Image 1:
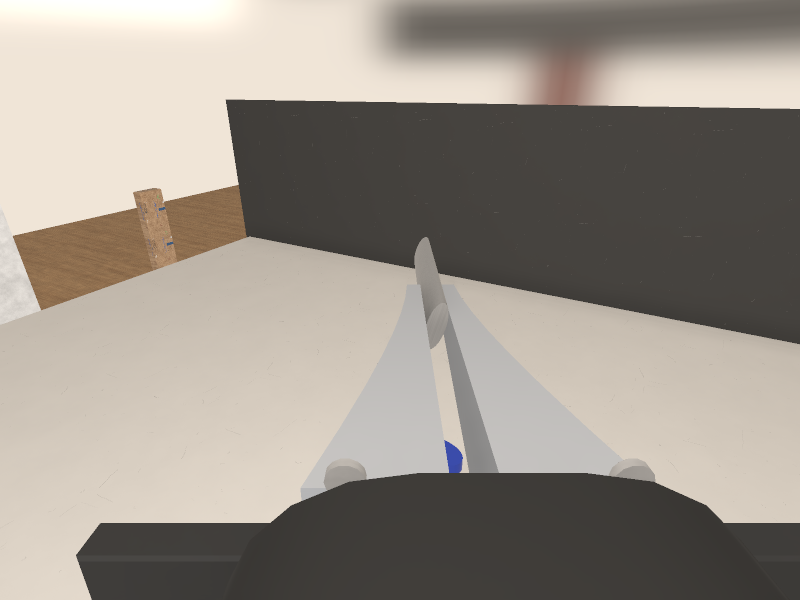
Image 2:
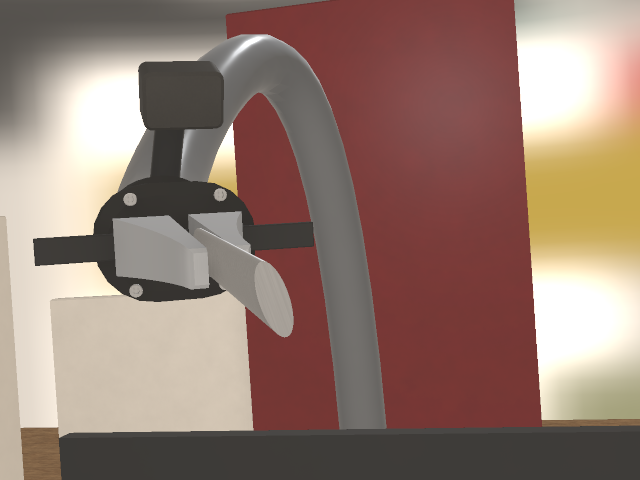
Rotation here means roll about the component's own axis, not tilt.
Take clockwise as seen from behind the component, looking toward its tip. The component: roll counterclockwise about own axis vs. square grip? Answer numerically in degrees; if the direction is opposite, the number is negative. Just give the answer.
-17

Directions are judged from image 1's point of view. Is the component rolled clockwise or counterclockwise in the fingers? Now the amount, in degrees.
Clockwise, 17 degrees
